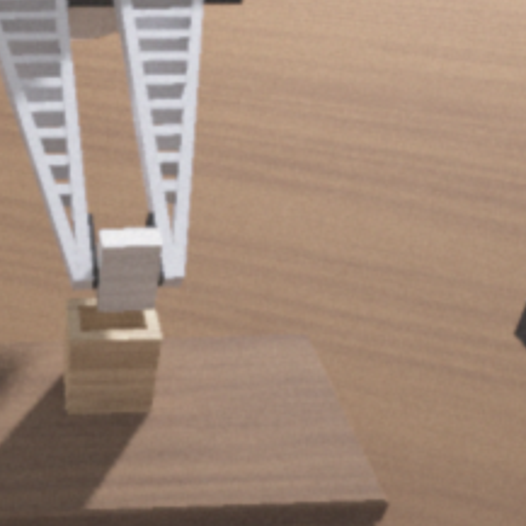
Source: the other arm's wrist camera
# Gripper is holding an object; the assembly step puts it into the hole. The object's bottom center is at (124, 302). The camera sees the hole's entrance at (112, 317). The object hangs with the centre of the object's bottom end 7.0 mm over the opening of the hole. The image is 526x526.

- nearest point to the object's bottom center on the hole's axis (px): (114, 297)
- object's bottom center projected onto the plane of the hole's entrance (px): (122, 322)
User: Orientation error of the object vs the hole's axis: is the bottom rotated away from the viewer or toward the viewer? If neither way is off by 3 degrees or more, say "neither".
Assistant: neither
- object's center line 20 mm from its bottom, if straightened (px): (130, 239)
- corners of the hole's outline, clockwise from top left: (77, 306), (142, 304), (148, 329), (80, 331)
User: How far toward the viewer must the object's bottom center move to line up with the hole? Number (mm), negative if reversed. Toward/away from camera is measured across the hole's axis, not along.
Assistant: -1.4
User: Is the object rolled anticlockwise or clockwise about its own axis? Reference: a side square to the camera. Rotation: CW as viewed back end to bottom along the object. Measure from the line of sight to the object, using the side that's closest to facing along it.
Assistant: anticlockwise
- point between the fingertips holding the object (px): (127, 283)
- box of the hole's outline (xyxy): [77, 304, 148, 331]
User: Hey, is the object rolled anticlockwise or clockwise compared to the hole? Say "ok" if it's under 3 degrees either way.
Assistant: ok
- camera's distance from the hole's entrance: 18.8 cm
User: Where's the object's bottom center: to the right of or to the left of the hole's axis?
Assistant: right
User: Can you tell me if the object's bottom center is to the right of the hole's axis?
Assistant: yes
